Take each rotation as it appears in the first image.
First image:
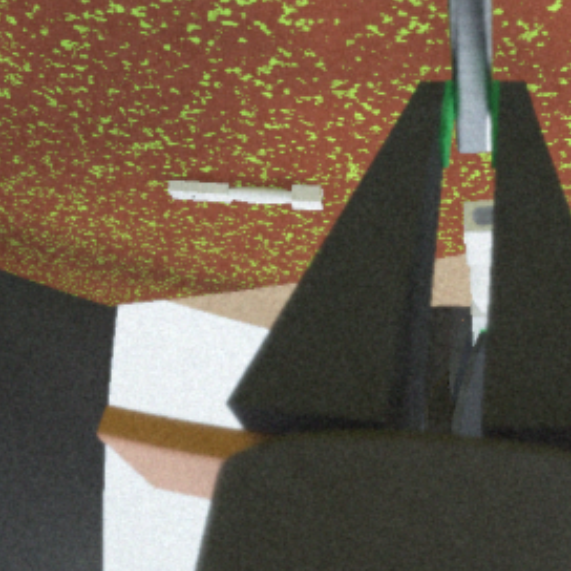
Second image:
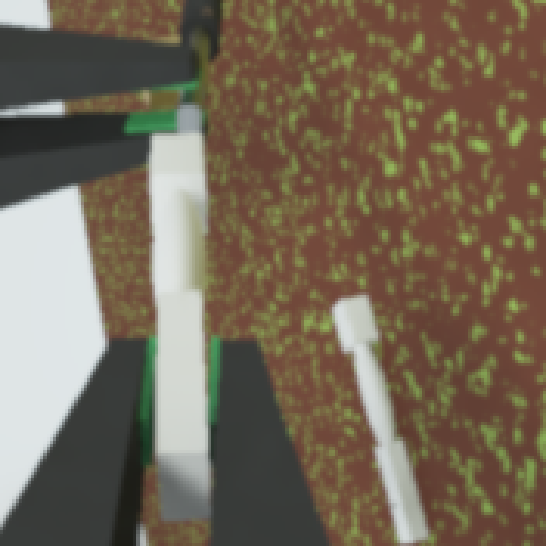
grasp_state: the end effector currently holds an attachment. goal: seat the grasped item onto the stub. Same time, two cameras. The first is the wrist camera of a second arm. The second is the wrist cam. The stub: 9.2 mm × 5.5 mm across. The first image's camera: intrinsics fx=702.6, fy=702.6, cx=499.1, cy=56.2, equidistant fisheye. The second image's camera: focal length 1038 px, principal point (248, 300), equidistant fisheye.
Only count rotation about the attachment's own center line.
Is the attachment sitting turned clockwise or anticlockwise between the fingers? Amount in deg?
0°
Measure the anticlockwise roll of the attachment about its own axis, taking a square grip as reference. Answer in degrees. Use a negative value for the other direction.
0
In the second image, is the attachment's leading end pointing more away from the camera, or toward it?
Away
